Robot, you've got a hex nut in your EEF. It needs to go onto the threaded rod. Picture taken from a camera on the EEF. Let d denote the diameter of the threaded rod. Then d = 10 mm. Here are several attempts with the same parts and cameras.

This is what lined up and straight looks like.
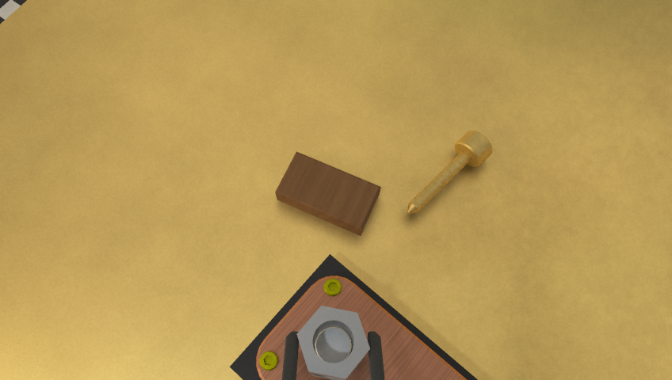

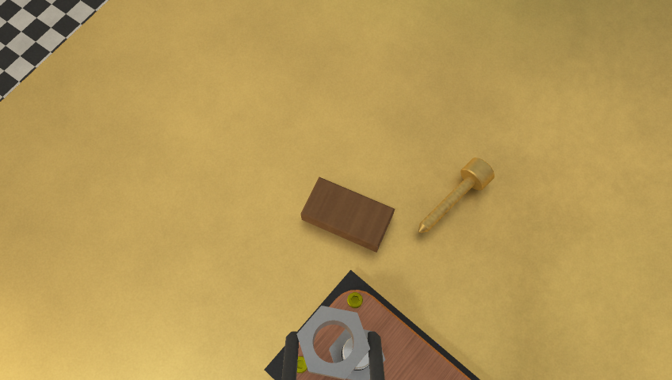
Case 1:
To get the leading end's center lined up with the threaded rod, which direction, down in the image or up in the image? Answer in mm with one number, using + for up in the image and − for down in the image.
0.4

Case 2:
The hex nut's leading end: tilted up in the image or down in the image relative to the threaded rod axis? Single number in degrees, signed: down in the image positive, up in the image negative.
0

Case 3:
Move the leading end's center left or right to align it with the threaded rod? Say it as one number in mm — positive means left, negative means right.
-7.7

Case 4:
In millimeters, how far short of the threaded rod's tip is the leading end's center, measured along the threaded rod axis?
Unclear from nearly end-on: about 16 to 35 mm. A look from the side would help.

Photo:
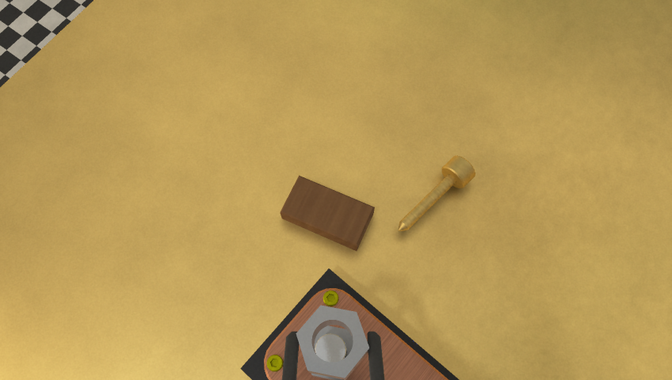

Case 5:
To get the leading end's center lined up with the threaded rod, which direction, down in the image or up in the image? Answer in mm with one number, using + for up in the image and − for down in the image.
1.1

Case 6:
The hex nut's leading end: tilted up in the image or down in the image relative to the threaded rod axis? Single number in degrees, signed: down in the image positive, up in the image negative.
1

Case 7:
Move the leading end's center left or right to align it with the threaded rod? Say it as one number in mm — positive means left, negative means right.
1.2

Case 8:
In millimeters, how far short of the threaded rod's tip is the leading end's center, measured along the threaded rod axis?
Unclear from nearly end-on: about 15 to 34 mm. A look from the side would help.

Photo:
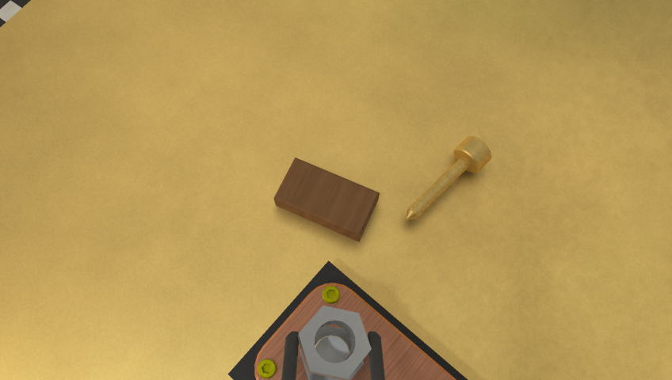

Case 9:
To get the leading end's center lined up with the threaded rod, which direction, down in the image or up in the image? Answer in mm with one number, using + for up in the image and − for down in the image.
-2.2

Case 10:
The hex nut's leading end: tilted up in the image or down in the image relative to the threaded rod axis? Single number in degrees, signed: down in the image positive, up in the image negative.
0

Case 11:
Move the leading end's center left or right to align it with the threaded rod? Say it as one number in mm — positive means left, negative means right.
0.0

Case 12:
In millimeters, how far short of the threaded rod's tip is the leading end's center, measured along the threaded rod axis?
Unclear from nearly end-on: about 0 to 9 mm. A look from the side would help.

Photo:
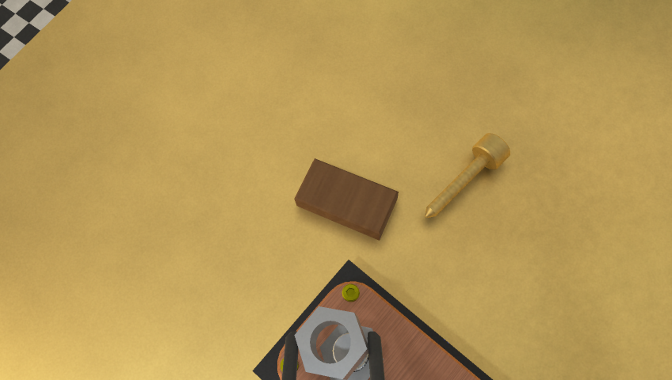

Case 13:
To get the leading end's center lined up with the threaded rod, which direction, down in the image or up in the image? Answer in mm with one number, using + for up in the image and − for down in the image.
-1.2

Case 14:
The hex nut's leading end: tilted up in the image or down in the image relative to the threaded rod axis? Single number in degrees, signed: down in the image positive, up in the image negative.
-1

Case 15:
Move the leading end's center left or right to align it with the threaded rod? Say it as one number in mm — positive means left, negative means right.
-3.8

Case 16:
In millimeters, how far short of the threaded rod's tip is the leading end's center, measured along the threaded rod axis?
Unclear from nearly end-on: about 0 to 12 mm. A look from the side would help.

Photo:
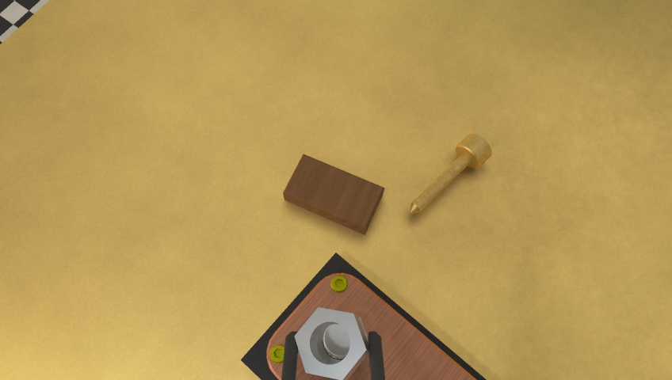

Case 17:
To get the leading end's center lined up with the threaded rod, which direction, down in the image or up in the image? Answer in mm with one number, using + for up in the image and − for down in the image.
2.4

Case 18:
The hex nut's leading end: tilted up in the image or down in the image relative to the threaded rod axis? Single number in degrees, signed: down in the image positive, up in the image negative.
-3

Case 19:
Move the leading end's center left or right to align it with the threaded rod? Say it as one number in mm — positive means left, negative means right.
-1.3

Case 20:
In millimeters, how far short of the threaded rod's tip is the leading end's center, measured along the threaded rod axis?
Unclear from nearly end-on: about 0 to 16 mm. A look from the side would help.

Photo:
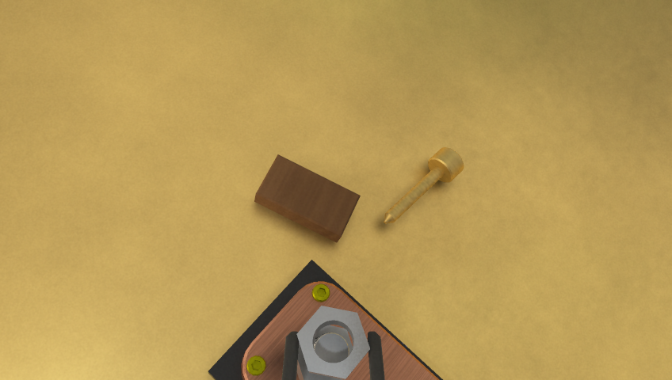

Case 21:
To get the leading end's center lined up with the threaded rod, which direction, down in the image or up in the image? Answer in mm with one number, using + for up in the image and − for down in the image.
-1.3

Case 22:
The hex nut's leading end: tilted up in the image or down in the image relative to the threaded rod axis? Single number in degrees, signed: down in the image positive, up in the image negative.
-1

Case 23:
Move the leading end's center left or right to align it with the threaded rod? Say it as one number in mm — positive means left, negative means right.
-0.2

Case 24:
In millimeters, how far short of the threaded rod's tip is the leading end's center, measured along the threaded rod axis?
Unclear from nearly end-on: about 0 to 10 mm. A look from the side would help.

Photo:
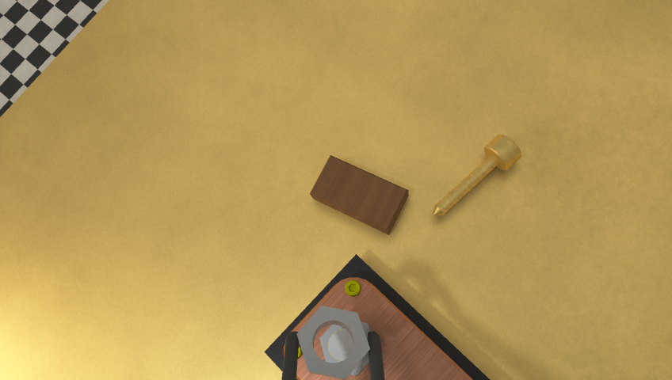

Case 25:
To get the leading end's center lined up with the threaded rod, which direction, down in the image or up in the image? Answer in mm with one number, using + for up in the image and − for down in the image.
-0.1

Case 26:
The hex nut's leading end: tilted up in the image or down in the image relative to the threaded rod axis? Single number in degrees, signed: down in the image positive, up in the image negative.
5

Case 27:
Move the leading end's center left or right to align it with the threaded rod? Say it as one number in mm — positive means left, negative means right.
0.0

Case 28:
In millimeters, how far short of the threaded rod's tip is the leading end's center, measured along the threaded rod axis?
Unclear from nearly end-on: about 10 to 28 mm. A look from the side would help.
